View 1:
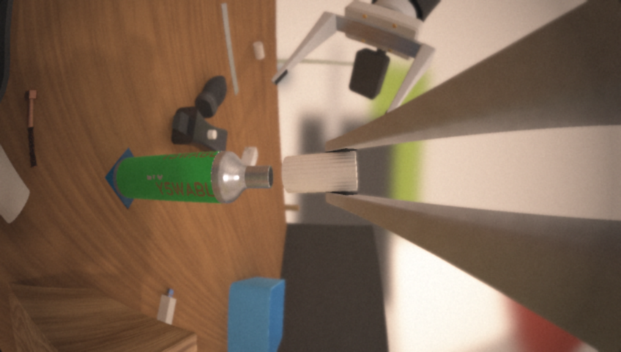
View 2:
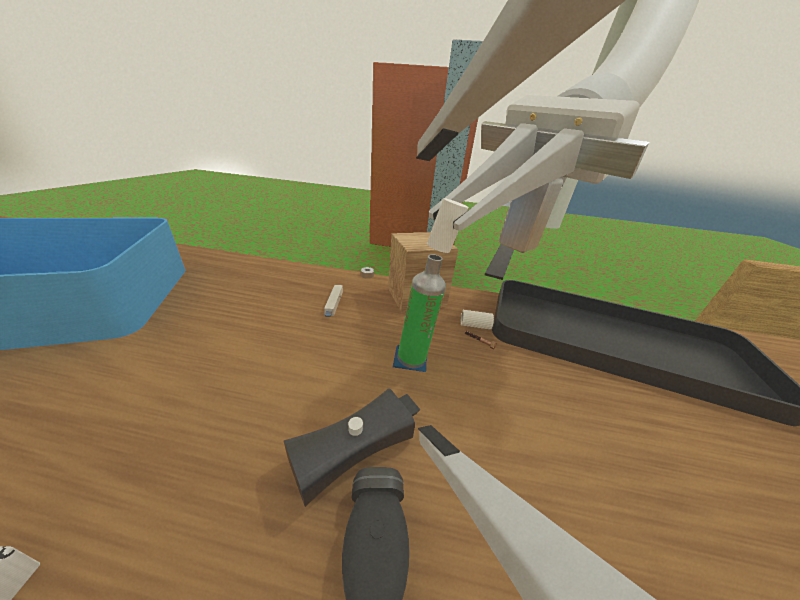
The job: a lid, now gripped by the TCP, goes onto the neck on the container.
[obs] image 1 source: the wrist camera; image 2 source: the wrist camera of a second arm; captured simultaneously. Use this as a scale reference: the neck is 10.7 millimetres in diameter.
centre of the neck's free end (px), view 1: (270, 176)
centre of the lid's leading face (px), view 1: (287, 174)
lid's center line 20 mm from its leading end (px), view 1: (331, 172)
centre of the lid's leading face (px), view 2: (438, 247)
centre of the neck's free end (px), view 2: (435, 257)
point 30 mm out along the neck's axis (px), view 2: (445, 215)
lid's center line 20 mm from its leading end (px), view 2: (449, 219)
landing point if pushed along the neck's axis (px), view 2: (435, 258)
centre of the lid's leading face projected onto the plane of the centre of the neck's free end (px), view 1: (271, 174)
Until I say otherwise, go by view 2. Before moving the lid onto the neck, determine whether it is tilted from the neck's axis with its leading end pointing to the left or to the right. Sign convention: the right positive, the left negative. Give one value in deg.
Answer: -8
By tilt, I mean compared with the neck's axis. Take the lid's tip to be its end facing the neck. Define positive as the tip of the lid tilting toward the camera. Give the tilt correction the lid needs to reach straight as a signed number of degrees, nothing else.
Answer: -6
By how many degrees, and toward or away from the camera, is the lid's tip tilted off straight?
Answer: 6 degrees, toward the camera.
